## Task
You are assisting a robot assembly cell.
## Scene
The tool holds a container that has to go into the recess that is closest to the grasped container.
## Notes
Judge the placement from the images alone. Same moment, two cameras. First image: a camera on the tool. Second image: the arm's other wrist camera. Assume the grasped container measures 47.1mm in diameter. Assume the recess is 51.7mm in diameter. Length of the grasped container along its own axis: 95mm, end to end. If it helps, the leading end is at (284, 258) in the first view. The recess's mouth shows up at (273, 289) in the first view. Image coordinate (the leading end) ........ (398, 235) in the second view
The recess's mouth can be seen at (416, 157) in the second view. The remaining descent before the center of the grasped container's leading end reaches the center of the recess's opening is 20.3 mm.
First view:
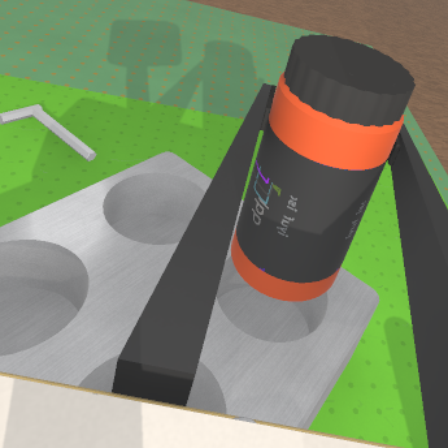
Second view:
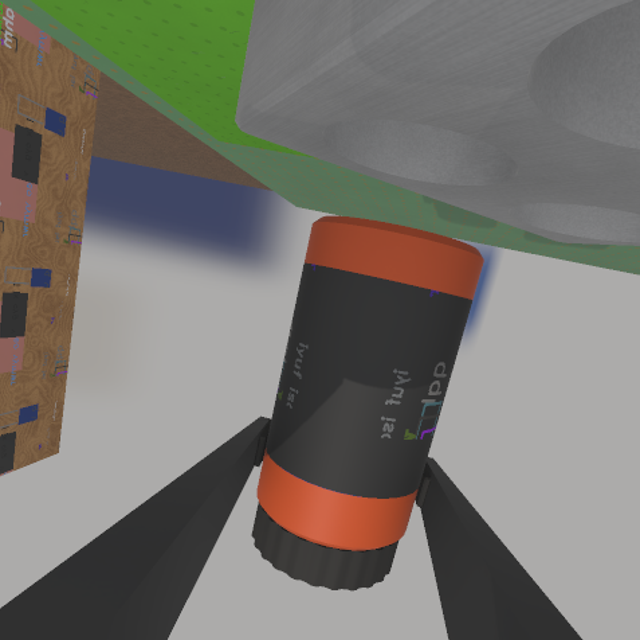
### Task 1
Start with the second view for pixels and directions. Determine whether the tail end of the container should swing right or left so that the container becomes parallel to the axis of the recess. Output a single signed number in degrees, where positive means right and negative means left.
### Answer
0
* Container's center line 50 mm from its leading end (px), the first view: (317, 165)
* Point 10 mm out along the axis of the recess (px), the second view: (406, 196)
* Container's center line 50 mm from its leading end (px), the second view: (355, 409)
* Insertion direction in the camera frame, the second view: [0.22, -0.95, -0.22]
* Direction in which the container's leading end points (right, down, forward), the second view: [0.21, -0.95, -0.22]
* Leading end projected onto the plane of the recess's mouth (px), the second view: (417, 156)
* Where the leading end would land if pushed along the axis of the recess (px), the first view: (272, 290)
